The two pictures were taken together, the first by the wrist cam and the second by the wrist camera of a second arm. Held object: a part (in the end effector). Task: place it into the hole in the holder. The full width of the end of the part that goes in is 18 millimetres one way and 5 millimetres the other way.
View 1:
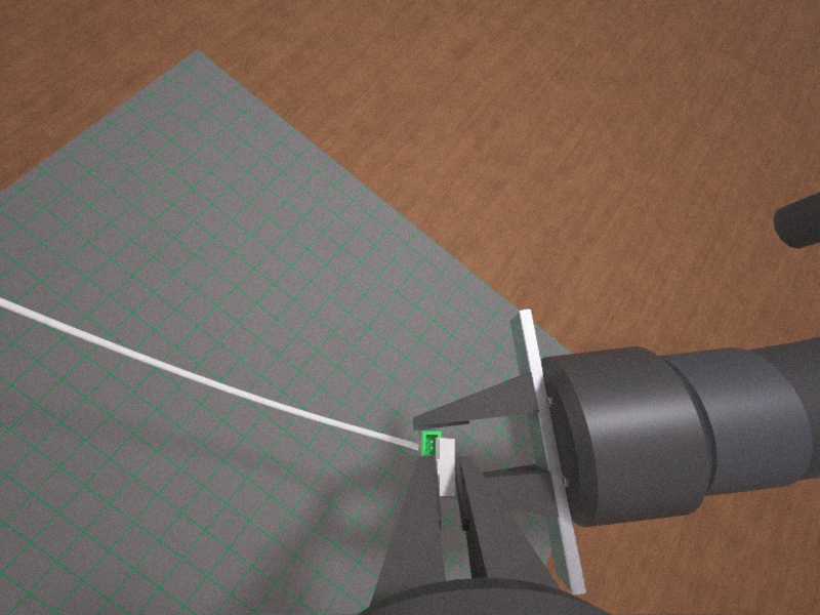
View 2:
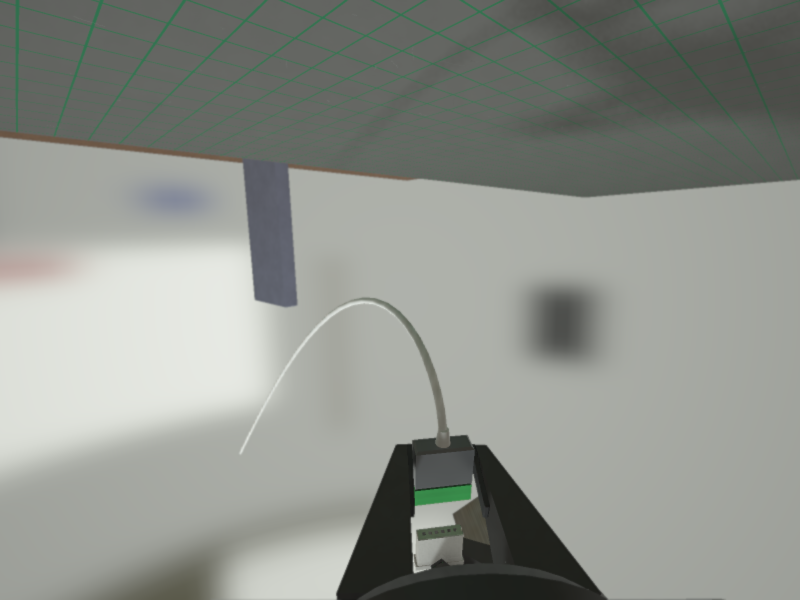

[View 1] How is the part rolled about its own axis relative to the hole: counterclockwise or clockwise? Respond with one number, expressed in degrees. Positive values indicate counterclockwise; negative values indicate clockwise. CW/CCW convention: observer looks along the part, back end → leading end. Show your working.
Across its leading end, its midline runs from (441, 437) to (441, 485)
Matched to the hole, that would run from (441, 437) to (441, 485)
So it's rolled about 0°
Answer: 0

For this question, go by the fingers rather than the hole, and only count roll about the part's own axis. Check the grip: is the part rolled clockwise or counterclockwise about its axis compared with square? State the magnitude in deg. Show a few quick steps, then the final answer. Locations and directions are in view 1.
Across its leading end, its midline runs from (441, 437) to (441, 485)
Square in the fingers, that would run from (441, 437) to (441, 485)
So it's rolled about 0°
Answer: 0°

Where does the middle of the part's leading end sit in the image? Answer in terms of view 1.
(441, 461)

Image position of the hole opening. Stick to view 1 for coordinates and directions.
(431, 456)

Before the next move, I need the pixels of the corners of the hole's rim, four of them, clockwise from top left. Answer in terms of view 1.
(425, 434), (438, 434), (438, 479), (425, 479)

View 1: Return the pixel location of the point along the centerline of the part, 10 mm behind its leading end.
(445, 464)

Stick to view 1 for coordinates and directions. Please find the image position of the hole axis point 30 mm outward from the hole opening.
(441, 466)

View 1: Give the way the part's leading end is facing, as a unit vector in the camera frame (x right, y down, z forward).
[-0.06, 0.24, 0.97]

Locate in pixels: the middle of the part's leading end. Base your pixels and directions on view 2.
(439, 531)

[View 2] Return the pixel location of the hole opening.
(440, 494)

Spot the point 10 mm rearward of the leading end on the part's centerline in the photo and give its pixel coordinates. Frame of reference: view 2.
(438, 550)

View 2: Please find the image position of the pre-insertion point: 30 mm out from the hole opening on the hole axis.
(437, 552)

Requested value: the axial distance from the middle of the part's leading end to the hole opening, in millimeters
16.4

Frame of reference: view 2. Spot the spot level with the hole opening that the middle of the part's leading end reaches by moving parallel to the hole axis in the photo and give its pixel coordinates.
(441, 499)

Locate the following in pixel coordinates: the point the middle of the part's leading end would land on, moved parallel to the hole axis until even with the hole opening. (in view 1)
(436, 456)

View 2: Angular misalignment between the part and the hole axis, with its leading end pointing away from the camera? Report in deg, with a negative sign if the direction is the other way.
0

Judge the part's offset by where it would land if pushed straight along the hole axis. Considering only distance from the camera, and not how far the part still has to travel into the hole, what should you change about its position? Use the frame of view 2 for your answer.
Move it farther from the camera

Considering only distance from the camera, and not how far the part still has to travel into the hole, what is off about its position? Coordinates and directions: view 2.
It is too close to the camera
